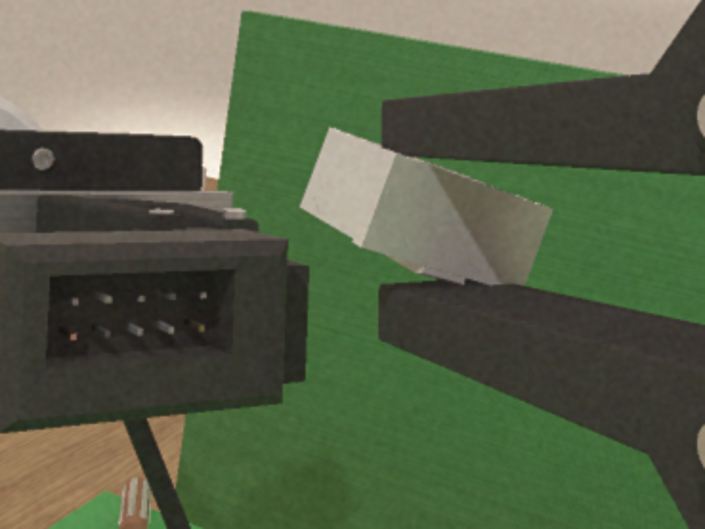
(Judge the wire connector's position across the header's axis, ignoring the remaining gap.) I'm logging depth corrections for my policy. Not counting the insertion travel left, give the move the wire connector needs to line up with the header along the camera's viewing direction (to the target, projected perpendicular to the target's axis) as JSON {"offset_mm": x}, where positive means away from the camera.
{"offset_mm": -25.9}

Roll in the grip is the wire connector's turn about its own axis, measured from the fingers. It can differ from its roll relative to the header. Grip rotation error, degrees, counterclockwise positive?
-16°

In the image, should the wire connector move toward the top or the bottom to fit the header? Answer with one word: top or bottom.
bottom

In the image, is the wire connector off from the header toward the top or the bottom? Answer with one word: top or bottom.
top

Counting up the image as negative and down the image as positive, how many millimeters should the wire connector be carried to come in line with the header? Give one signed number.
+23.1 mm

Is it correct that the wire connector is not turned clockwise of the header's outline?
No

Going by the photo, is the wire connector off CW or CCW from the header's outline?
It's off 15° CW.

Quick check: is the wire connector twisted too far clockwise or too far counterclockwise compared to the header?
clockwise

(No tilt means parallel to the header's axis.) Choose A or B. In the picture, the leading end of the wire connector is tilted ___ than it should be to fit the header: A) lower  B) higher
B

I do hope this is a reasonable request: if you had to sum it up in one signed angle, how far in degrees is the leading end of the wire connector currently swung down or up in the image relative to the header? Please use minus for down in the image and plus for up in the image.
+11°

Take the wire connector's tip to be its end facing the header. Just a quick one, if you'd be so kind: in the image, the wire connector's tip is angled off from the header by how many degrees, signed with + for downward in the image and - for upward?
-11°
